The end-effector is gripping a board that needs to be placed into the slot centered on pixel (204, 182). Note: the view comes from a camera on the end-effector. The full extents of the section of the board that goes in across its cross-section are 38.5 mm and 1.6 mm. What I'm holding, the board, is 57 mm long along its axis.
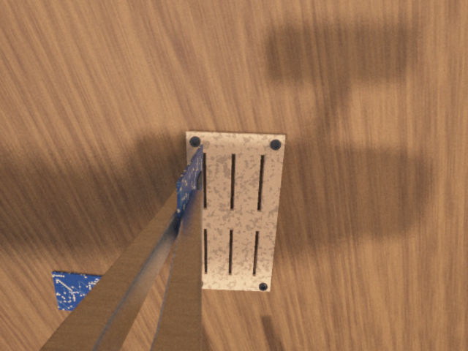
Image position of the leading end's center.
[201, 175]

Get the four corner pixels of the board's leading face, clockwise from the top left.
[200, 144], [203, 144], [202, 204], [199, 204]

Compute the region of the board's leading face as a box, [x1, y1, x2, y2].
[199, 144, 203, 204]

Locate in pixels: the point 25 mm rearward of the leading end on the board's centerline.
[193, 192]

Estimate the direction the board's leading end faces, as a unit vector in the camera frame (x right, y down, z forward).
[0.05, -0.37, 0.93]

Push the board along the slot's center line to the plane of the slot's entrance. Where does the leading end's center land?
[203, 171]

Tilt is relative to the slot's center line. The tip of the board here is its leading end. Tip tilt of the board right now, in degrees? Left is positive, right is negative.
-1.8°

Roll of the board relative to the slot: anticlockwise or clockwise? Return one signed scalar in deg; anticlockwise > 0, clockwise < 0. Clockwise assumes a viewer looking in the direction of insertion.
-1.5

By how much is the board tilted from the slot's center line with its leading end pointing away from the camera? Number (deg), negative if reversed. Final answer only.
1.0

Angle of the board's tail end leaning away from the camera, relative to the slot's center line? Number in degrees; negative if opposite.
-1.0

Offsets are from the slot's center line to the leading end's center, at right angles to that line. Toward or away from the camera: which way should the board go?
Away from the camera

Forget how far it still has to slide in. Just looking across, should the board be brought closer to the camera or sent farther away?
farther away
